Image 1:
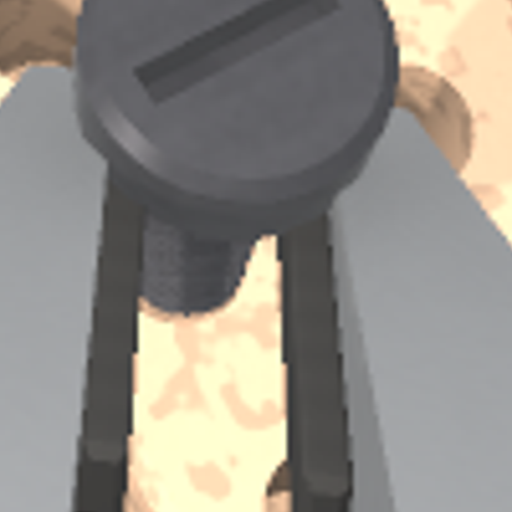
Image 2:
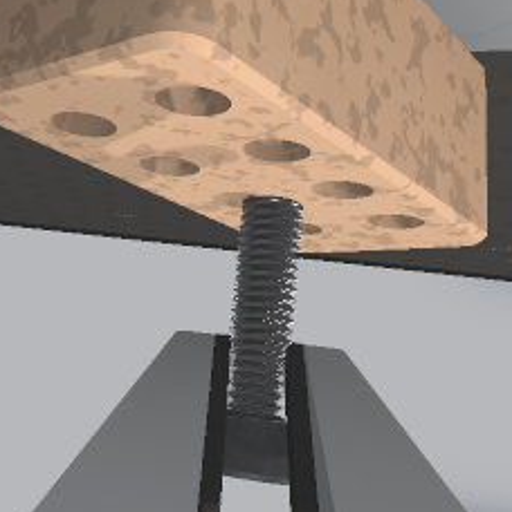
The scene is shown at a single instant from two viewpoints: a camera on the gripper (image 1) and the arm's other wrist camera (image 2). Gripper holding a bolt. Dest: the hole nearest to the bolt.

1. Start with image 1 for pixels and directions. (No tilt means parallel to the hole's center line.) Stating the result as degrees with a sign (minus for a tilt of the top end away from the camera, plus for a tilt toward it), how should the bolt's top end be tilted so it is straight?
+2°
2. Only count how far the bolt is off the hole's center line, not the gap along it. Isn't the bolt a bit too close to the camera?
Yes
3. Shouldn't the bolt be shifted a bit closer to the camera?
No
